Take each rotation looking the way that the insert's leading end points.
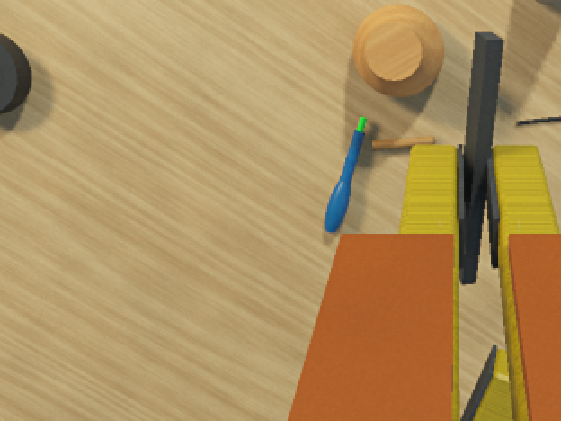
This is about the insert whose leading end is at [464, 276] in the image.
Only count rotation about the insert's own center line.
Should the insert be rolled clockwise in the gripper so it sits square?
Yes

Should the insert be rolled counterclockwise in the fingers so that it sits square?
No
